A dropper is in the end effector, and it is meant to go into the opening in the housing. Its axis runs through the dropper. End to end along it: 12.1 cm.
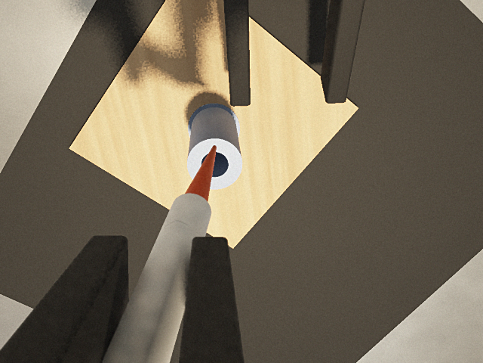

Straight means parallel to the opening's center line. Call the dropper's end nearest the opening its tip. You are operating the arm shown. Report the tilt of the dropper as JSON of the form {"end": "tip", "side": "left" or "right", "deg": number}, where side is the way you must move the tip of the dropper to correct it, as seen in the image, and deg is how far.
{"end": "tip", "side": "left", "deg": 9}

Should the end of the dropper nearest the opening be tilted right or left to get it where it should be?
left

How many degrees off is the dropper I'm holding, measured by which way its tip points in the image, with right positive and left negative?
9°

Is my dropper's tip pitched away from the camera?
No.

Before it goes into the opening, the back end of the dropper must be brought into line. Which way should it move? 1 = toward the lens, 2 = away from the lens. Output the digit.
1

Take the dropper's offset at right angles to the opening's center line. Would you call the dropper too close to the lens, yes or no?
Yes

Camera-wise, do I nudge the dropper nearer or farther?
farther

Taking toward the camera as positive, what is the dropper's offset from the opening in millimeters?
13.7 mm
